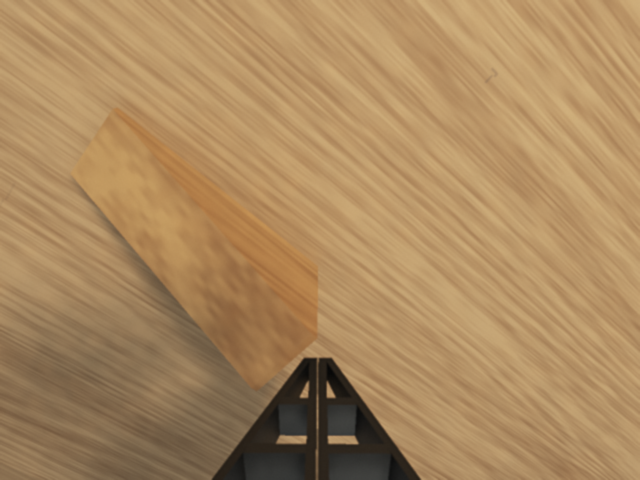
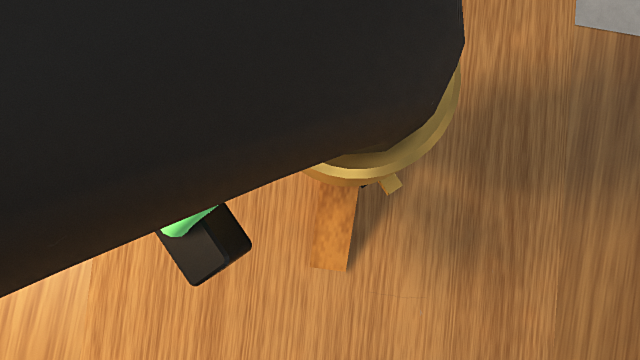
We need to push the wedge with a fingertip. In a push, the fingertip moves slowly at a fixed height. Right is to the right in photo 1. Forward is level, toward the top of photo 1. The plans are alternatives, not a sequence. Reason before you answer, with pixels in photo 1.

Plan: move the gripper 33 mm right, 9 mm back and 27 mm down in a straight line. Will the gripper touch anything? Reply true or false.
Path of the gripper's tip: (317, 365) to (413, 330)
Height above the table: 35 mm to 8 mm
Nothing is in the way.
Answer: false

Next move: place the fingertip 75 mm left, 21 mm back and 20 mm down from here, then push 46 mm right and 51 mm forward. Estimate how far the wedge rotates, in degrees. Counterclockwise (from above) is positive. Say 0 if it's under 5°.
Center of mass: (222, 260)
Path: (101, 370) to (219, 237)
Looking along the push, its line passes 6 mm left of the center of mass.
Pushing on the left turns it clockwise.
Answer: -34

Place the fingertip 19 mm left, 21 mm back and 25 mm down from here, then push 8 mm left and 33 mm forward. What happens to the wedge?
Center of mass: (222, 260)
Path: (264, 360) to (234, 282)
The line of the push goes through the center of mass.
The fingertip meets that side 56° from head-on, so it slides along it, and the force ends up right of the center of mass.
That turns it counterclockwise.
Answer: It slides, and turns counterclockwise by about 10° (seen from above).
